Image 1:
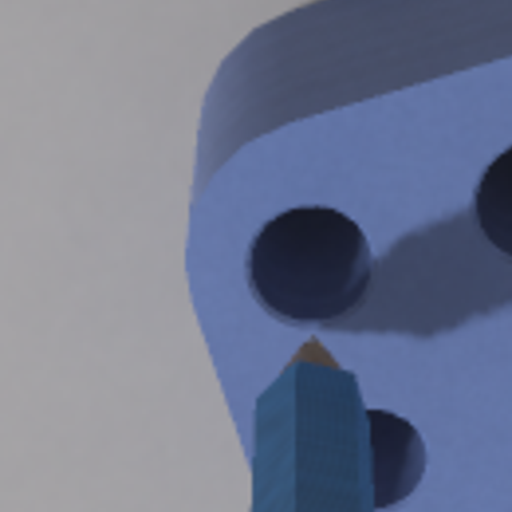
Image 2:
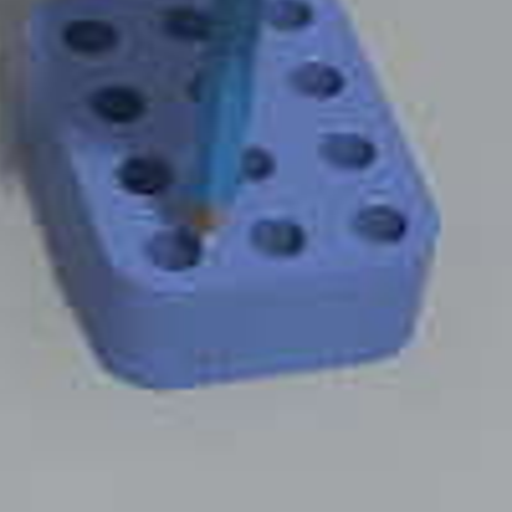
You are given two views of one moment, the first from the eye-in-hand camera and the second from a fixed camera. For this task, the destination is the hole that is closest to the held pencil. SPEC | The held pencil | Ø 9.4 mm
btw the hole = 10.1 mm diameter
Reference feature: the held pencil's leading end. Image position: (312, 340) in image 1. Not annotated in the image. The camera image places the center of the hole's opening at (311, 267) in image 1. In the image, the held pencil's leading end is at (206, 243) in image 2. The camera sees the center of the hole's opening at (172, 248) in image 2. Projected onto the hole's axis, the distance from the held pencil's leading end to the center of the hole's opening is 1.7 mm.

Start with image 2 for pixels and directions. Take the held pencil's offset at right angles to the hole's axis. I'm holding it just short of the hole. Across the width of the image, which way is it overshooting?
To the right.
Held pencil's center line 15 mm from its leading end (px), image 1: (313, 426)
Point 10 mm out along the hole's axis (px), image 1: (311, 323)
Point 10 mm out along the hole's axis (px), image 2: (178, 207)
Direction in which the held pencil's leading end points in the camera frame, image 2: [-0.02, 0.65, 0.76]
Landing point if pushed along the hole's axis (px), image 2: (205, 250)
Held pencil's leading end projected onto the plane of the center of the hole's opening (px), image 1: (312, 331)
